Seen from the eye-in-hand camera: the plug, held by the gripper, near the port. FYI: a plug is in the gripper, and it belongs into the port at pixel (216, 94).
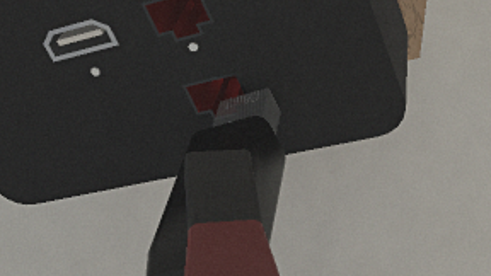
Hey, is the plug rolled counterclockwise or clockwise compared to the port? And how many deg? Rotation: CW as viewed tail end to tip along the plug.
2 deg counterclockwise
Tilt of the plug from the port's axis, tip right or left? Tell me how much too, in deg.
1 deg left
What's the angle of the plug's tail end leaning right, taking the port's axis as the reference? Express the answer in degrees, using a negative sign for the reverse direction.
1
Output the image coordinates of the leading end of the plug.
[250, 105]
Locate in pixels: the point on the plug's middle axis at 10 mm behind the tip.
[243, 133]
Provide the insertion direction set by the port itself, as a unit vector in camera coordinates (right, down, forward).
[0.16, -0.49, 0.86]
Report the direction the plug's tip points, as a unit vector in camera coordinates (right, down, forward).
[0.13, -0.47, 0.87]
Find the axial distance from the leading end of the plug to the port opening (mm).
1.5
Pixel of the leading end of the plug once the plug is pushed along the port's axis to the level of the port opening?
[252, 101]
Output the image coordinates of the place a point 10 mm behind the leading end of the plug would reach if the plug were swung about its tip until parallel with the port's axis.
[241, 134]
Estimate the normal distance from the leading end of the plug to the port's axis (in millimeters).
8.0
